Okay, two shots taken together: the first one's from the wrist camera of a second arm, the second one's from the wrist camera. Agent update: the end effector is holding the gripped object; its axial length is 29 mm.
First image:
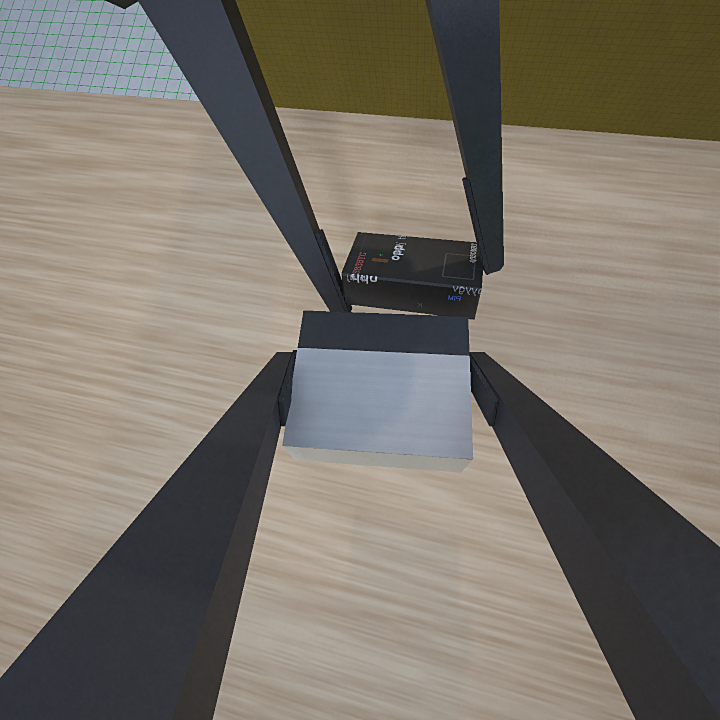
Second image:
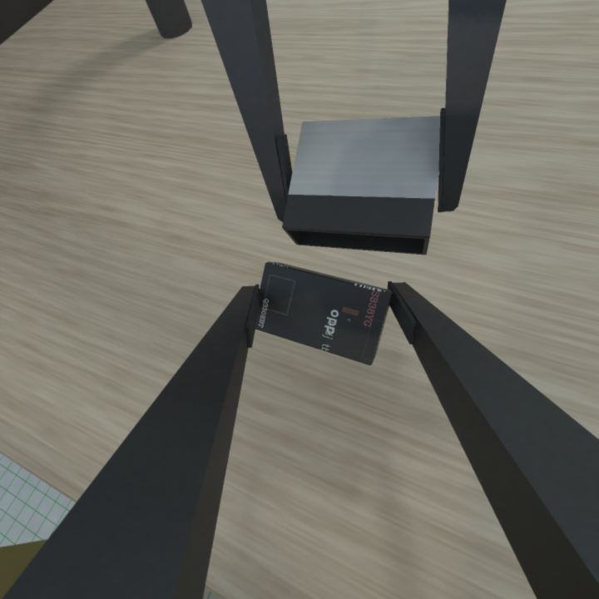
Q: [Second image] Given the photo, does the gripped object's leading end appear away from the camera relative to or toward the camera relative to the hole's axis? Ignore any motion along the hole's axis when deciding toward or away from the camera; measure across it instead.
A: away
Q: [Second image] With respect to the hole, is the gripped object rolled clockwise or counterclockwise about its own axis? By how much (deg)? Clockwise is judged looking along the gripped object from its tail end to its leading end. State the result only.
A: clockwise, 2°
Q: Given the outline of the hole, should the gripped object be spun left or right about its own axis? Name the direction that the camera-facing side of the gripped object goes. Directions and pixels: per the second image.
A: left
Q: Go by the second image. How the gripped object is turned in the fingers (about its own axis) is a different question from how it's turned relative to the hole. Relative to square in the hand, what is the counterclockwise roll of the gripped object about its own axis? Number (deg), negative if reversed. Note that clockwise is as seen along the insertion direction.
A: 18
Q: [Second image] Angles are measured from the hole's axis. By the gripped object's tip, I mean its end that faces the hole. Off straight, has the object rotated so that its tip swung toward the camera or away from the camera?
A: Toward the camera
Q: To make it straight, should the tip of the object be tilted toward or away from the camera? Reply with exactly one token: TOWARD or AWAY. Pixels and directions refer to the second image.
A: AWAY
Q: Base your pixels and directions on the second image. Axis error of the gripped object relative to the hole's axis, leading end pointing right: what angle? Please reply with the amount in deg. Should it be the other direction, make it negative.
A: 5
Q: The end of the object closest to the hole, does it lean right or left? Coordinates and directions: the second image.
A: It leans right.
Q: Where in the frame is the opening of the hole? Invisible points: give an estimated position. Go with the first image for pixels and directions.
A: (384, 327)
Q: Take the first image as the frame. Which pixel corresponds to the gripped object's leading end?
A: (407, 297)
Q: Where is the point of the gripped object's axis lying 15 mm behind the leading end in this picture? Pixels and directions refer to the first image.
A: (413, 272)
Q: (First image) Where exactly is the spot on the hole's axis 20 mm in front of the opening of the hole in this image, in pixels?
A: (386, 281)
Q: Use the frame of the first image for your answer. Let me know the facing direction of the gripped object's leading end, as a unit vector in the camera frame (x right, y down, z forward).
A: [-0.24, 0.75, -0.62]
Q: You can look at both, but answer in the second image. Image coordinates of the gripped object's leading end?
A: (329, 275)
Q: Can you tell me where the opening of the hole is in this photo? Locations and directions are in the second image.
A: (354, 241)
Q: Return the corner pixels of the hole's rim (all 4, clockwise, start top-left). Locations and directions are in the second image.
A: (286, 230), (424, 239), (422, 253), (298, 244)
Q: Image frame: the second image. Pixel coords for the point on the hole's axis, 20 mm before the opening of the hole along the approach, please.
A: (346, 290)
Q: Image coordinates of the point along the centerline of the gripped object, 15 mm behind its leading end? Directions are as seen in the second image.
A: (320, 311)
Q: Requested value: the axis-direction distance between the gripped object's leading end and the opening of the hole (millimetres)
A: 14.3 mm
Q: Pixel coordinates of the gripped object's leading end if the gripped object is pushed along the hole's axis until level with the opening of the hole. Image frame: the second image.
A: (335, 242)
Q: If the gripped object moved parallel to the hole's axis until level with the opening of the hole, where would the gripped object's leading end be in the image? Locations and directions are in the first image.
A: (406, 331)
